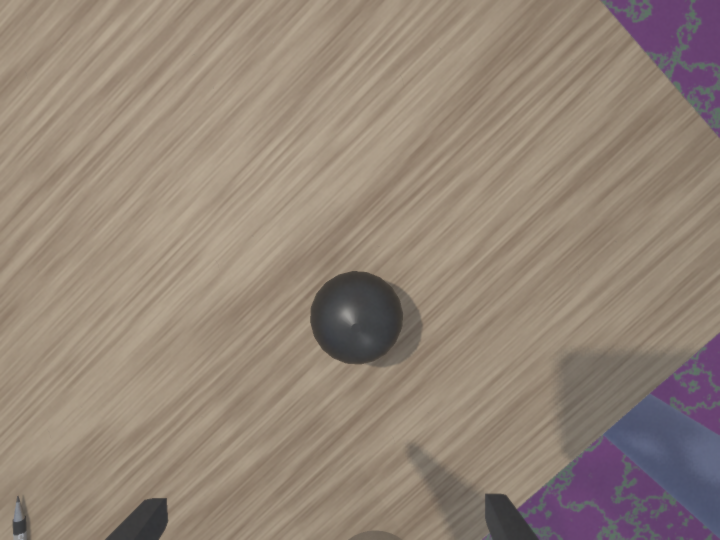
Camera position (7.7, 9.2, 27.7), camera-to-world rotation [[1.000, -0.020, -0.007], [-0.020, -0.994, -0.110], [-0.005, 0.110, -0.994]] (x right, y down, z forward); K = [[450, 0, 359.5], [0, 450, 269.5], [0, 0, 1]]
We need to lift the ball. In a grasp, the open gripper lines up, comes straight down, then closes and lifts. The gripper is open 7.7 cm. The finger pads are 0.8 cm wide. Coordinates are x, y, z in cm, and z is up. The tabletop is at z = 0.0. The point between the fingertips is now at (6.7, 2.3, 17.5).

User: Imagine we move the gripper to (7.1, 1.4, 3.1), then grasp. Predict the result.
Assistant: It slips out as the fingers close.

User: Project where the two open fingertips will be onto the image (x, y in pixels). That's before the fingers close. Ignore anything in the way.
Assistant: (285, 361) and (422, 359)
